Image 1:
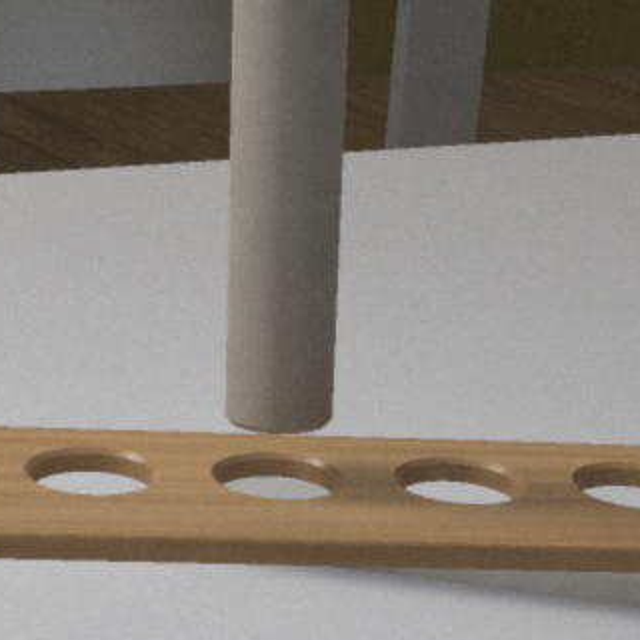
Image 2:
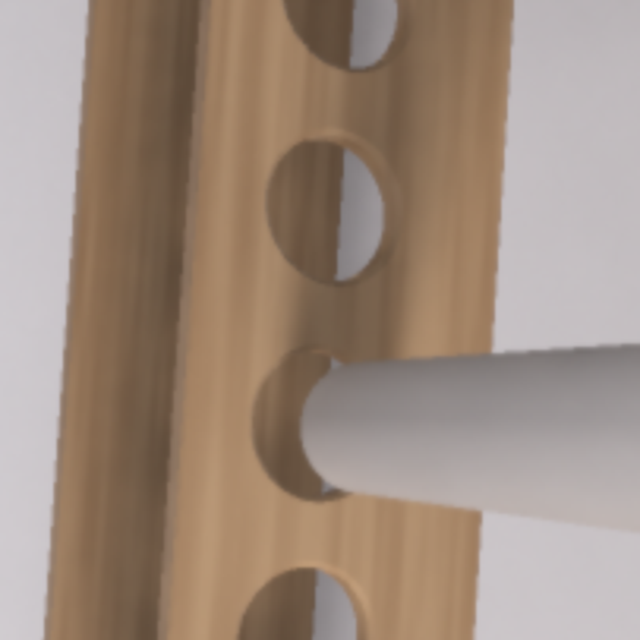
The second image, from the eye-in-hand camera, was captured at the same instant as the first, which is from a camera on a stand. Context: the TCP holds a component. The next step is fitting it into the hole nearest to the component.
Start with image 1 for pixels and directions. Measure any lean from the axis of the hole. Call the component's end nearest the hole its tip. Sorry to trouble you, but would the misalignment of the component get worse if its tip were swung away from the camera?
No

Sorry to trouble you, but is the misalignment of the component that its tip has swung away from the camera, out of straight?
No

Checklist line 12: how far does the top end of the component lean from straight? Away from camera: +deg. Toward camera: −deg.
4.1°

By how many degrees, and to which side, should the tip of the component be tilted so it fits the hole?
2.3° to the left

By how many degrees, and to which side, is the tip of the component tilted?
2.3° to the right

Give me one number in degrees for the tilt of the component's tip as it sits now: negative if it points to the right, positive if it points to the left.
-2.3°
